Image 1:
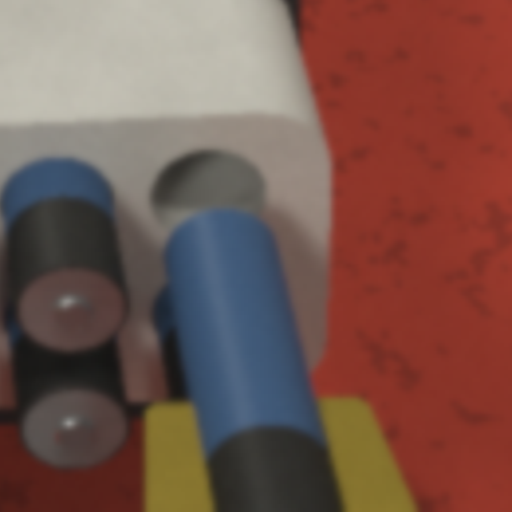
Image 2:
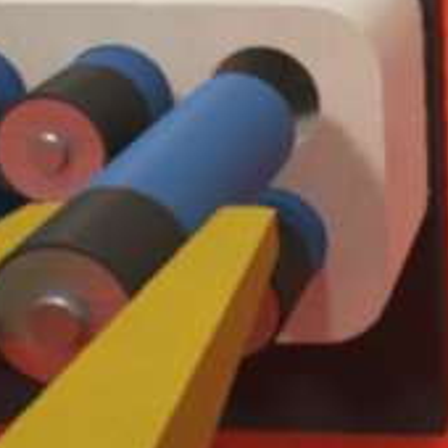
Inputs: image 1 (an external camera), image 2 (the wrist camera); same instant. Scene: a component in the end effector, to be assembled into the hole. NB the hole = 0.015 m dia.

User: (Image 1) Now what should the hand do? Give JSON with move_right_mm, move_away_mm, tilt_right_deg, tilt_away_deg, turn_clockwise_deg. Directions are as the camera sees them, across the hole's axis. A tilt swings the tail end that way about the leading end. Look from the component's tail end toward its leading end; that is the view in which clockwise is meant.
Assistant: {"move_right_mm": 0.0, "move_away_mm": -0.1, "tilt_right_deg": 0, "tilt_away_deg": 0, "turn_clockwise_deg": 0}
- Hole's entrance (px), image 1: (208, 196)
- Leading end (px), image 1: (220, 251)
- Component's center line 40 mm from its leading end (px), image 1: (271, 490)
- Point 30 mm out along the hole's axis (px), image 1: (244, 360)
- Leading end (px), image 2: (239, 128)
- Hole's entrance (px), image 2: (263, 101)
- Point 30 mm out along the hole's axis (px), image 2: (184, 186)
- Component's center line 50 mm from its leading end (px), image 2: (60, 319)
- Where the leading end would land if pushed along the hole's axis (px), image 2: (263, 102)
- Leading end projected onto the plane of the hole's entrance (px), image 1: (208, 196)

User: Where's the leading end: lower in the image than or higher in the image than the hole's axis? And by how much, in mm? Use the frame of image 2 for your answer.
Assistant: Lower, 0.1 mm

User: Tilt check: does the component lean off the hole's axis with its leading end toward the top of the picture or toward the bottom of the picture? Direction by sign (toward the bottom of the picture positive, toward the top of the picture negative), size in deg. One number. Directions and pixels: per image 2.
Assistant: 0.0
